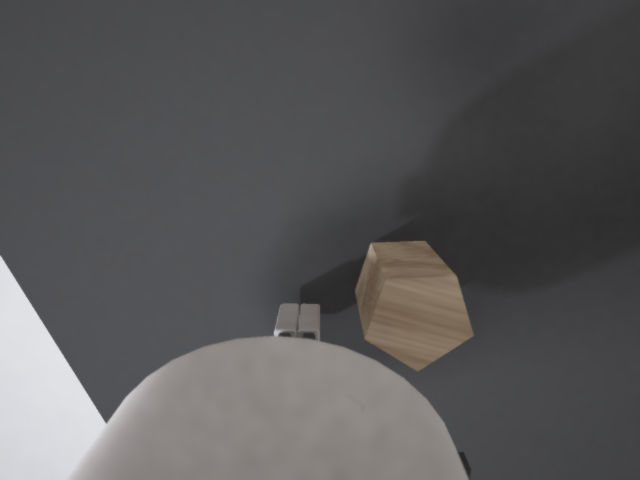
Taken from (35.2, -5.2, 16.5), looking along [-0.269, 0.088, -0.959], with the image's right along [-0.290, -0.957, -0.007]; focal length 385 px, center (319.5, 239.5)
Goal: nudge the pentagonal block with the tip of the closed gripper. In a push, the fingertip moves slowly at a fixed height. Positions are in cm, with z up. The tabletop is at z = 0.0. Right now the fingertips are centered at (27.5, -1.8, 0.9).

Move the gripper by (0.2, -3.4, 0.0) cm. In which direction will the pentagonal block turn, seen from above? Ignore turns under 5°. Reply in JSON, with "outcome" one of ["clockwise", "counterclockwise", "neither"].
{"outcome": "neither"}
